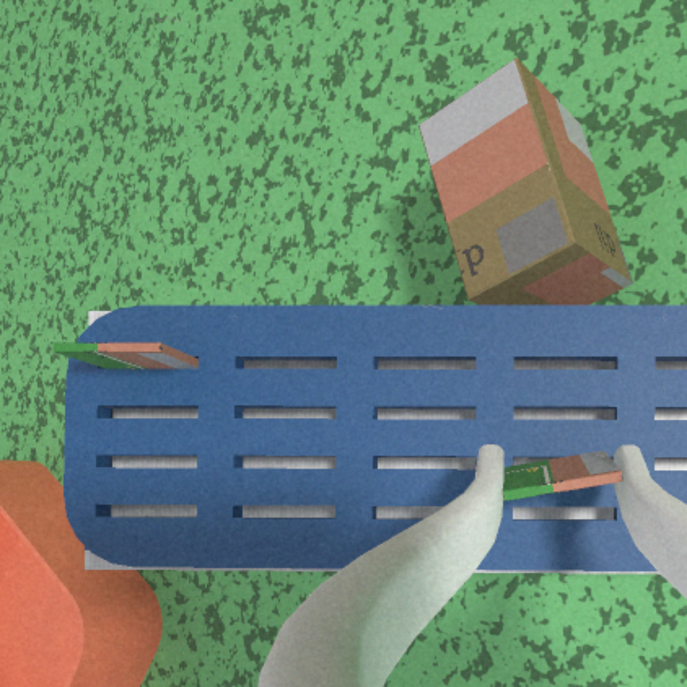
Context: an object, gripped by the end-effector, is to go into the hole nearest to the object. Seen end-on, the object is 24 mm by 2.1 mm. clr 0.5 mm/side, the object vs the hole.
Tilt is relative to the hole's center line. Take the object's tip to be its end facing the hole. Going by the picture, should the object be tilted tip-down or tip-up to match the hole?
tip-down
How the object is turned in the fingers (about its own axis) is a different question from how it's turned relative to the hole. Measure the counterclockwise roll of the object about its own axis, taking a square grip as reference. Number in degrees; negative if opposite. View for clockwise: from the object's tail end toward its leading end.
10
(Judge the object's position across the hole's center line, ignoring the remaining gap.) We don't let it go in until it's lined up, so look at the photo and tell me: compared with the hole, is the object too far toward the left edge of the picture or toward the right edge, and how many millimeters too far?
Toward the left edge, 2 mm
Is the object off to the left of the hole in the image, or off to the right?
It's off to the left.
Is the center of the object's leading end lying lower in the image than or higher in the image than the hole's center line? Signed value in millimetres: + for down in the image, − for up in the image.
0
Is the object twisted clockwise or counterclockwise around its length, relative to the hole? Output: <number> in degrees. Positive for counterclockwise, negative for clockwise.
10
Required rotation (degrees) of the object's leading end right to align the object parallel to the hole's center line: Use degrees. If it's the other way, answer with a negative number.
0
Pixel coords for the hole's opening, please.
(565, 463)
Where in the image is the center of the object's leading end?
(555, 462)
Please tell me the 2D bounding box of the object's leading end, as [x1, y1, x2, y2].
[505, 450, 605, 475]
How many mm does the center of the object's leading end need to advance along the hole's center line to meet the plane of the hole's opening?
Can't tell exactly from nearly end-on: about 0 to 13 mm. A side view would help.
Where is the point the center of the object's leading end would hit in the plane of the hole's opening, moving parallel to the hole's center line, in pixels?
(555, 462)
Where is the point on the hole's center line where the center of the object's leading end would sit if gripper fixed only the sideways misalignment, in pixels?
(565, 463)
